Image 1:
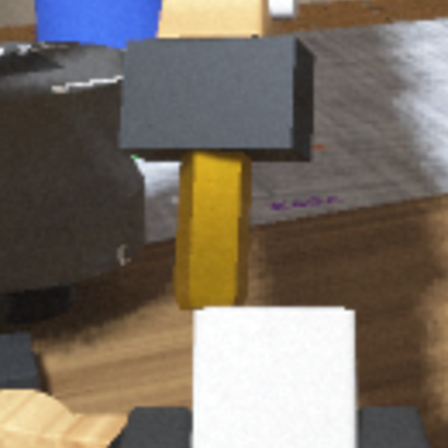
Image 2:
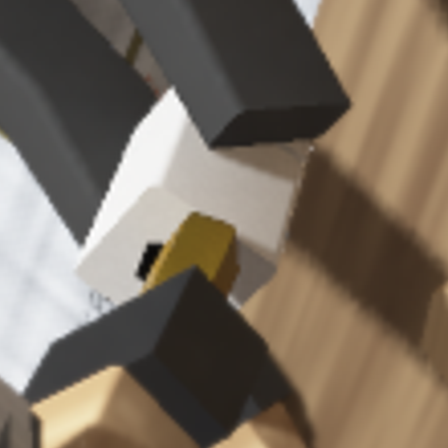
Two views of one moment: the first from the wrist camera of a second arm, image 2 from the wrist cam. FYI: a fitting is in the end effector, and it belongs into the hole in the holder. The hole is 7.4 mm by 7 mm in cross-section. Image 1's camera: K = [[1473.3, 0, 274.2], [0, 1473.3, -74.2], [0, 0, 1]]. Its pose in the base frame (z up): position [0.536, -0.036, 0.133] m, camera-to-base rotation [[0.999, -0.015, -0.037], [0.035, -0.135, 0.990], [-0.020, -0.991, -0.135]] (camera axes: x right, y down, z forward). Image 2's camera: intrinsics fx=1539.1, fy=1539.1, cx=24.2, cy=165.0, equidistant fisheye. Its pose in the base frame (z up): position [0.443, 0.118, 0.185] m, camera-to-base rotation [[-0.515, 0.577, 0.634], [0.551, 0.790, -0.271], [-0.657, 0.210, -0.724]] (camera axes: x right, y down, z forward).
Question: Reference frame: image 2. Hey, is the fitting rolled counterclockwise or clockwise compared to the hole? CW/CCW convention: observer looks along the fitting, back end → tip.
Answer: clockwise
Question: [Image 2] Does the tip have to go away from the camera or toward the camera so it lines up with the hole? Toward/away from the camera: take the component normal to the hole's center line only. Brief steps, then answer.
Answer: Image 2: tip at x=209, y=238, hole at x=173, y=271
Image 1: tip at x=210, y=310, hole at x=274, y=319
Let g be the gap along the axis, d the offset away from image 2's camera, and s the offset to the right in image 2
s ≈ 2.1 mm
In image 2 it looks -3.8 mm out along the axis: 0.66 g + 0.75 d - 0.01 s = -3.8
In image 1 it looks 0.7 mm out along the axis: 0.99 g - 0.04 d - 0.11 s = 0.7
Solving: g = 0.7 mm, d = -5.7 mm
So: away
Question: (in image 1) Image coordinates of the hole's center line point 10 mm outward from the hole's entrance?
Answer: x=274, y=212
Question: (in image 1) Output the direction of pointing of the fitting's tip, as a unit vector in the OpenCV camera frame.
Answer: [-0.03, 0.95, -0.30]
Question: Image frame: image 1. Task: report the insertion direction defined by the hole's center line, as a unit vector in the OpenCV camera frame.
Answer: [0.00, 0.93, -0.37]
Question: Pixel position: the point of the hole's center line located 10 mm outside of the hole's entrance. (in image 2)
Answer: x=146, y=344
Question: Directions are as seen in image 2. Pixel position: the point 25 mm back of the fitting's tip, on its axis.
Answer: x=113, y=430
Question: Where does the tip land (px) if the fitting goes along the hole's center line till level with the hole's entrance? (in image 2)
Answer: x=211, y=233
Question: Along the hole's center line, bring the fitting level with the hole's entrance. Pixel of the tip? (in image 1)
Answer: x=210, y=319
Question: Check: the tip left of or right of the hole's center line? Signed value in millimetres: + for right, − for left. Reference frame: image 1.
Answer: -6.0
